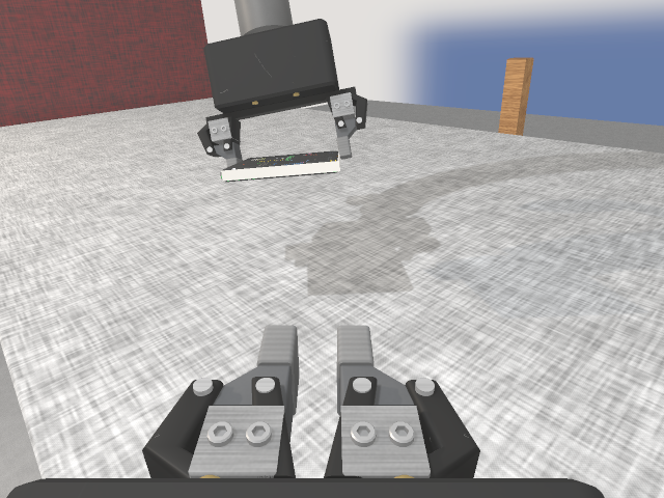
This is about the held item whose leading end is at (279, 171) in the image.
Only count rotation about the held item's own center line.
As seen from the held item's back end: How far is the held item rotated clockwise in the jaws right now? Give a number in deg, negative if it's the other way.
-6
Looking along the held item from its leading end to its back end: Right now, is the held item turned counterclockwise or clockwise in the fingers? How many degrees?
clockwise, 6 degrees
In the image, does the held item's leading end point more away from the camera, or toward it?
toward
